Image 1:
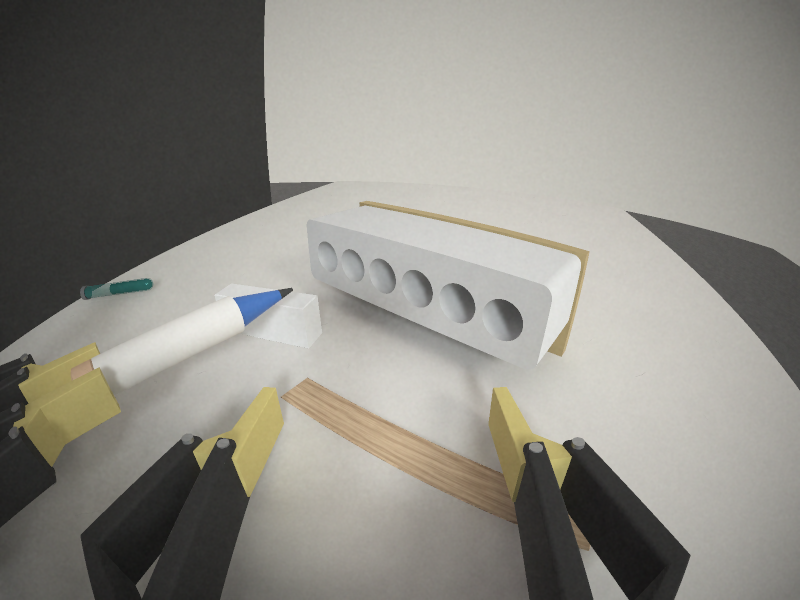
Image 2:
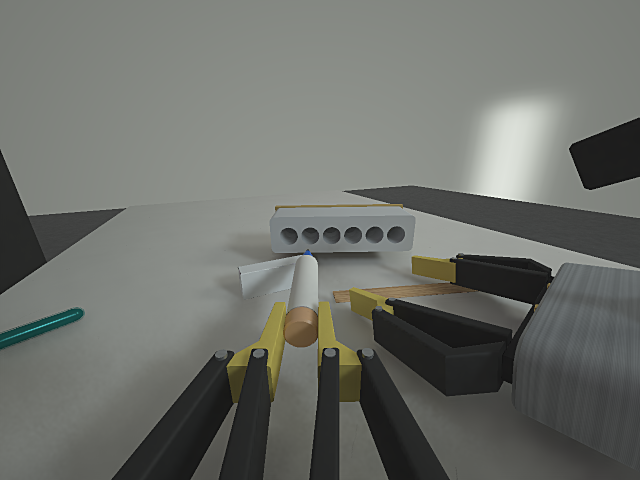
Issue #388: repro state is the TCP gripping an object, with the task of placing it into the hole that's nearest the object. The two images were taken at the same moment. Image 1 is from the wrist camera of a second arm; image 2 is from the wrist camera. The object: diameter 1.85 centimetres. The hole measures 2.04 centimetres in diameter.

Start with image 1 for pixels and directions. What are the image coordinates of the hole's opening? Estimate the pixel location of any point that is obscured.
(352, 265)
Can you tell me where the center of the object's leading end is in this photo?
(292, 289)
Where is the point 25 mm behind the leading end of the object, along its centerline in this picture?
(251, 306)
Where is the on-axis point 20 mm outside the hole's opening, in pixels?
(326, 276)
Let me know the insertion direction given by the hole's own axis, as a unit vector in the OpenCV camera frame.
[0.64, -0.36, 0.68]
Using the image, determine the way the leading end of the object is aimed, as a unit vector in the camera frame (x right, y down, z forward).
[0.63, -0.36, 0.68]
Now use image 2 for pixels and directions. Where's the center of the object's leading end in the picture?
(307, 249)
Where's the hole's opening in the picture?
(310, 236)
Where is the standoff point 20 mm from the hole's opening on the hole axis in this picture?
(309, 242)
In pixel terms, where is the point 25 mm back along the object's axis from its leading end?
(307, 260)
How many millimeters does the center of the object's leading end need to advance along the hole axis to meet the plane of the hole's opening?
42.5 mm
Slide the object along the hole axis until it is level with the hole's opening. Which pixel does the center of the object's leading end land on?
(309, 236)
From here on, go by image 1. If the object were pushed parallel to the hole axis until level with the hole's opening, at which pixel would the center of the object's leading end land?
(351, 265)
